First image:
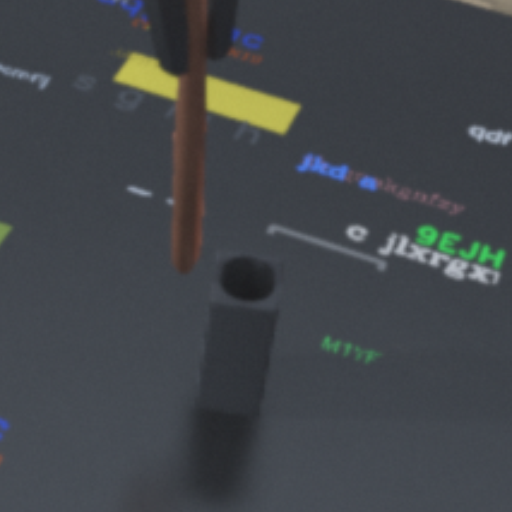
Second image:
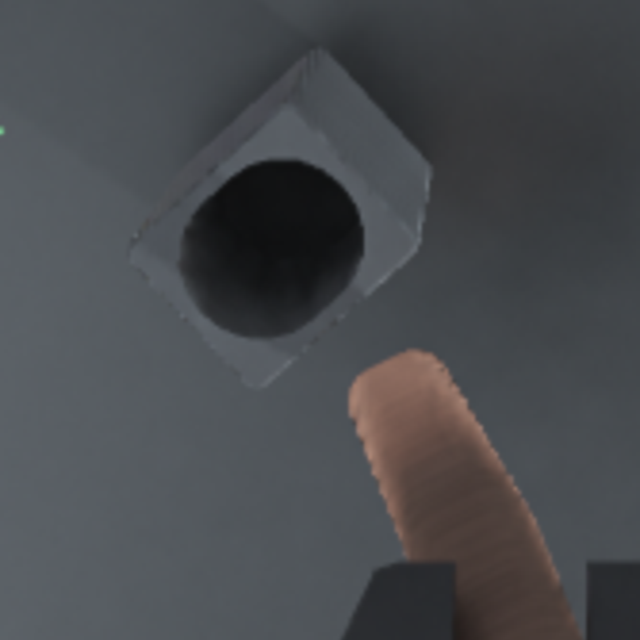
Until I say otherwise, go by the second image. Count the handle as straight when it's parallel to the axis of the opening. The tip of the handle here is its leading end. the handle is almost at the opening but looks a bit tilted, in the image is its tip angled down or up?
its tip is angled down.

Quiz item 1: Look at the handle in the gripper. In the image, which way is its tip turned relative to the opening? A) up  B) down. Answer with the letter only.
B

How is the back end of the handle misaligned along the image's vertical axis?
Tilted up

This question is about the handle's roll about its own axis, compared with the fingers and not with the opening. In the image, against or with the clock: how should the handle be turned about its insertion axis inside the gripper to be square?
with the clock

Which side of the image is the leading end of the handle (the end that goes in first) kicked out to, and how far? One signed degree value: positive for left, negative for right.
8°

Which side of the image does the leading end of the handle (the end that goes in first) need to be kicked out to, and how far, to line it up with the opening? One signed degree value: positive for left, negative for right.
-8°

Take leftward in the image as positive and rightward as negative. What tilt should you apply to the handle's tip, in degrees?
-8°

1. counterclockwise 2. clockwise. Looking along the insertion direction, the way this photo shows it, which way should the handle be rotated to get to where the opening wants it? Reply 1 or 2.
1

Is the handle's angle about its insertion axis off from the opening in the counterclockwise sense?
No.

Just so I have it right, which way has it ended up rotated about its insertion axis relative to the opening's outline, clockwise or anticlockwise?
Clockwise

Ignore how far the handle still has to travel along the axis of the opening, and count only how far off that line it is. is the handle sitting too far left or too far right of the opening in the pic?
too far right

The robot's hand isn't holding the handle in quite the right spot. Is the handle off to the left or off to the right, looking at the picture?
It's off to the right.

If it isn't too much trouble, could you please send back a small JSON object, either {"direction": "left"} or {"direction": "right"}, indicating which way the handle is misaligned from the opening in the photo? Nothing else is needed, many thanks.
{"direction": "right"}

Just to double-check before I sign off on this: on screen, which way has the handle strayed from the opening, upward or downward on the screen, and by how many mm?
Downward, 11.9 mm

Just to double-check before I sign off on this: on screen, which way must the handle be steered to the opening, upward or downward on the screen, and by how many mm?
Upward, 11.9 mm
